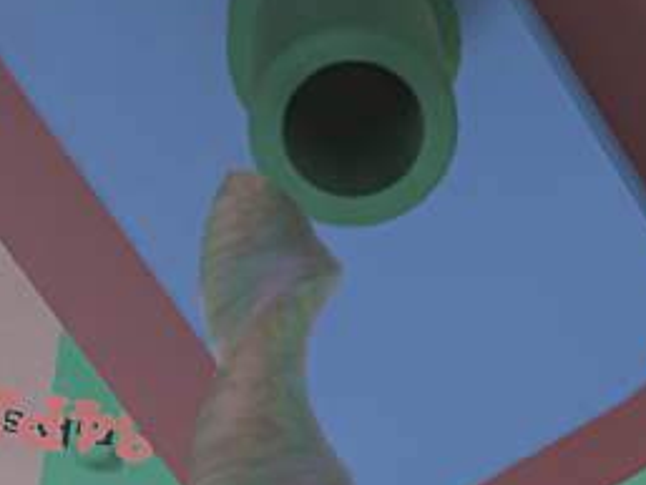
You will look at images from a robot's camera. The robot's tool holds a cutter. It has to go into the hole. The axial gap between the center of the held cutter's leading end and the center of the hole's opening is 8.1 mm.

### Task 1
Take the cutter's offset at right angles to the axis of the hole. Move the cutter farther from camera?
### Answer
No
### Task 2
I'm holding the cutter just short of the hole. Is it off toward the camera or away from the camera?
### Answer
It's off away from the camera.
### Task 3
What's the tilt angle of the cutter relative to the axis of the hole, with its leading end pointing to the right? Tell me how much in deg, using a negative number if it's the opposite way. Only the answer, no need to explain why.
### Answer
0.8
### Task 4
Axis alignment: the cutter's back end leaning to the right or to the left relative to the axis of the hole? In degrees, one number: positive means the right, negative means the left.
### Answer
-0.8
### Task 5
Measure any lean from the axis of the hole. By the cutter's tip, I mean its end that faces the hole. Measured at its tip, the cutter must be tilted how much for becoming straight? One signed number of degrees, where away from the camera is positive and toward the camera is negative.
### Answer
+10.3°
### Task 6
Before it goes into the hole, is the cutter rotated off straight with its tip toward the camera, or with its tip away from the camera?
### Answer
It's rotated with its tip toward the camera.
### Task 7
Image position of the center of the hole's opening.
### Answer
[353, 129]
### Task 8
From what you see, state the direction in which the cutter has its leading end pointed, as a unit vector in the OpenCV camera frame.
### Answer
[0.00, -0.56, 0.83]
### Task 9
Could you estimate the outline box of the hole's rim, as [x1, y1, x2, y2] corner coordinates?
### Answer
[281, 60, 424, 197]
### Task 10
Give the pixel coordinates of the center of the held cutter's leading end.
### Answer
[271, 220]
